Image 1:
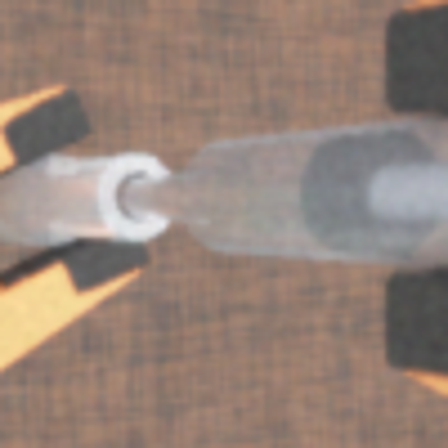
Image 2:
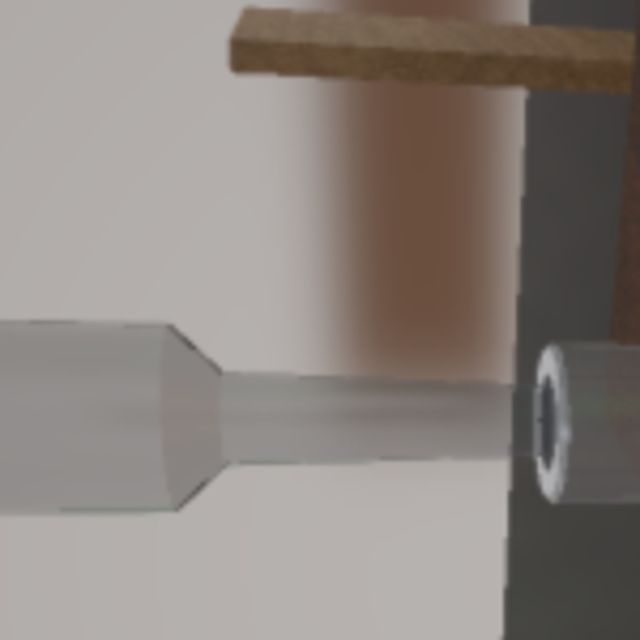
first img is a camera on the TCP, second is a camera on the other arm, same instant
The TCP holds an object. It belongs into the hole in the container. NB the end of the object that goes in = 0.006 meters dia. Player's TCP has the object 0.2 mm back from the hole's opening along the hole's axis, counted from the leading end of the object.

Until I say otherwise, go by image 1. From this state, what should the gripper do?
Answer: It's lined up and straight, so push it straight in.
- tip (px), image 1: (139, 198)
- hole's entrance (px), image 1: (138, 196)
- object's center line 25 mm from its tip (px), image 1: (236, 196)
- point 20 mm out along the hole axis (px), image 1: (212, 194)
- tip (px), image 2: (544, 420)
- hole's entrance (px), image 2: (547, 423)
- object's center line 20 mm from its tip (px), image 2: (233, 419)
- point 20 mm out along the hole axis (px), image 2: (235, 422)
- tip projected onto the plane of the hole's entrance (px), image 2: (547, 420)
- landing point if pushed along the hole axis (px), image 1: (139, 198)
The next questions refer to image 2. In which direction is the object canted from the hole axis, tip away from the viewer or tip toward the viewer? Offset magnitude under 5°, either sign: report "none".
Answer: none
